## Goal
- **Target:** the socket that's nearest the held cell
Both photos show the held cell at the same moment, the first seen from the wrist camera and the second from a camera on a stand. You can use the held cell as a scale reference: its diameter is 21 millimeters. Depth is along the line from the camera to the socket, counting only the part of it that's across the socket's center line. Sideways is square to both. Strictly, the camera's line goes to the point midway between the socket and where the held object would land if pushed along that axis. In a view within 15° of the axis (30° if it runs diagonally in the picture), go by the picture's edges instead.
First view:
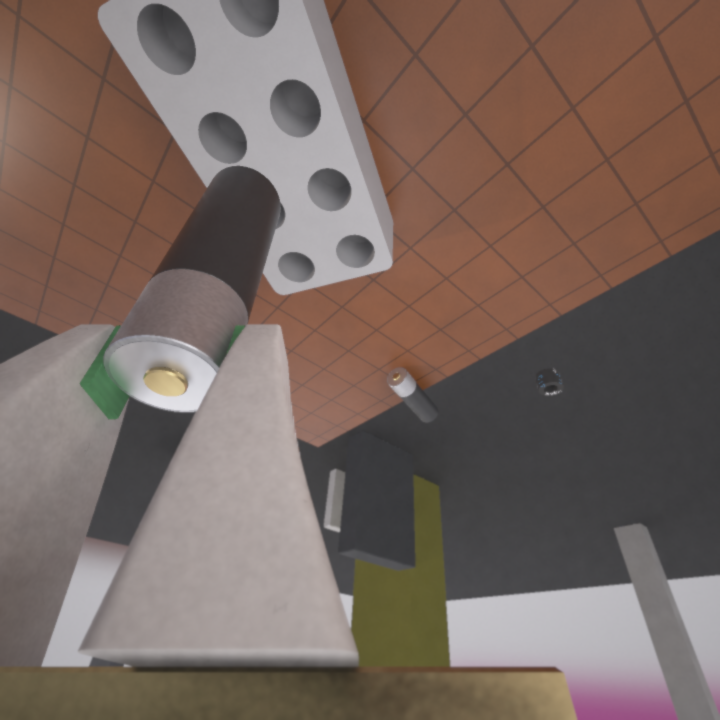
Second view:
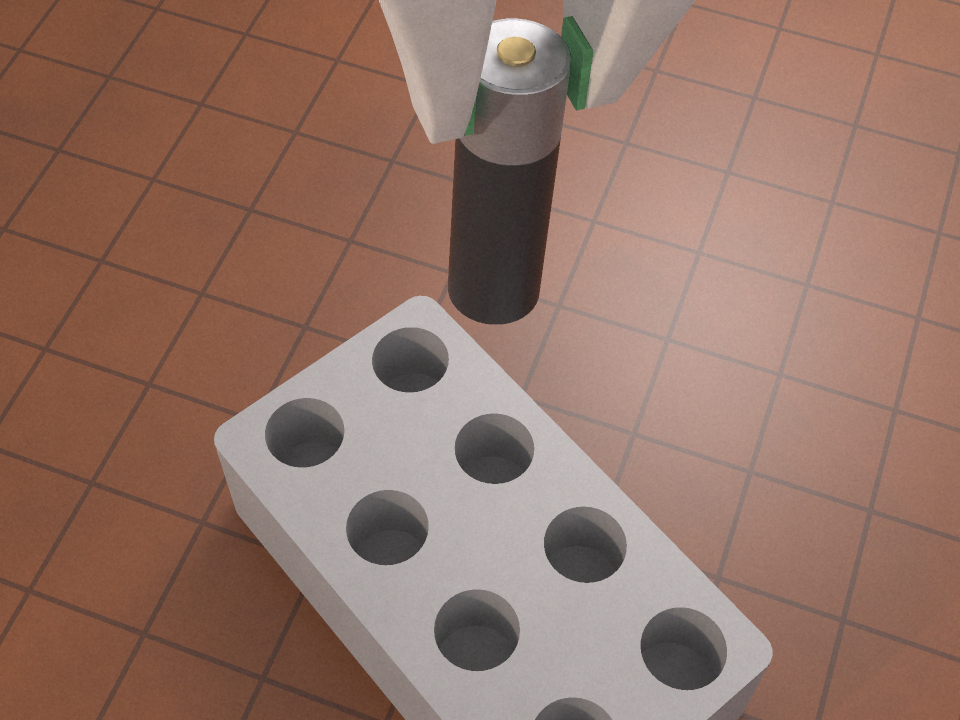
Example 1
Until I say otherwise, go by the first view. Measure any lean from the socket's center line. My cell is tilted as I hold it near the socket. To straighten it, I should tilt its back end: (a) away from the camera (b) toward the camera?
a

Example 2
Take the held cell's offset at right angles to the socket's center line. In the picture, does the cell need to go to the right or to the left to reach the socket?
It needs to go to the right.

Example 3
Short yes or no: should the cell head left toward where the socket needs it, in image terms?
No

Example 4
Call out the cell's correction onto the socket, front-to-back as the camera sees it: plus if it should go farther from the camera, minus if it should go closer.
-1.0 mm
